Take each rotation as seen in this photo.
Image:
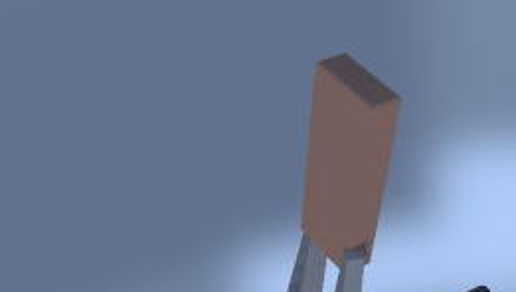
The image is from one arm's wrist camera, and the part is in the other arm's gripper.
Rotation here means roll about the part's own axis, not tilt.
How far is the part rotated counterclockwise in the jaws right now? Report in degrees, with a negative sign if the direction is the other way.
+19
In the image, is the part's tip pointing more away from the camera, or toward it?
Toward
